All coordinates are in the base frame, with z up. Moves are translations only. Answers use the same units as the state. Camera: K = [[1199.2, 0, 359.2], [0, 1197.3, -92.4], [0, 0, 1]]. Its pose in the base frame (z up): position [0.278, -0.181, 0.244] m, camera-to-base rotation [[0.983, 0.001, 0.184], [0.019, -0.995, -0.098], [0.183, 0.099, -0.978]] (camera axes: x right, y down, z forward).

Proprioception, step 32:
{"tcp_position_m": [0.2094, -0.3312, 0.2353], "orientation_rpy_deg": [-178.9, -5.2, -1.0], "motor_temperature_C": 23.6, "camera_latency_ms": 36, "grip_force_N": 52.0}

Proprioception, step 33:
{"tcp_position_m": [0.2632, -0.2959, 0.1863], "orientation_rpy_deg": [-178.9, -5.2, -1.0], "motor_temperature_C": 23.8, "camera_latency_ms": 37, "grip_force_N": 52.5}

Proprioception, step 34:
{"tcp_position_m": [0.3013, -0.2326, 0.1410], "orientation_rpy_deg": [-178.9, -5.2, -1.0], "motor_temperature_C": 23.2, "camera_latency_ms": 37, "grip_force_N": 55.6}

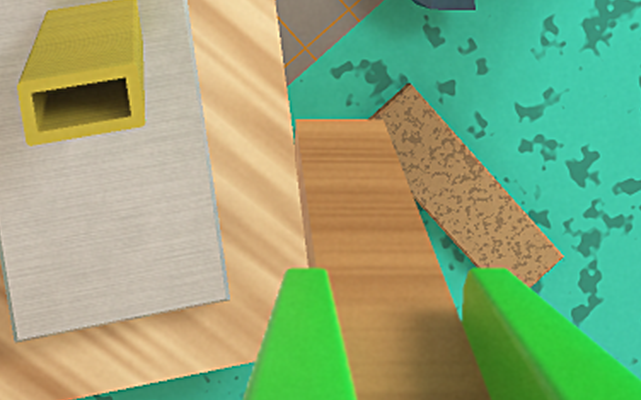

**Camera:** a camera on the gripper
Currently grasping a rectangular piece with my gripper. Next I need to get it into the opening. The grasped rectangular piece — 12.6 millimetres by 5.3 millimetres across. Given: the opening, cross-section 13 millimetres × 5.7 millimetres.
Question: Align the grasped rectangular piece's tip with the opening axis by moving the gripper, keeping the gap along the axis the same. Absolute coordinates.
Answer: [0.2651, -0.2276, 0.1410]
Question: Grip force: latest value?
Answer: 55.6 N
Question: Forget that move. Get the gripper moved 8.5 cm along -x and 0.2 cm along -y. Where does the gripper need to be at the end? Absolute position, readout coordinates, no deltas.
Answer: [0.2163, -0.2346, 0.1410]
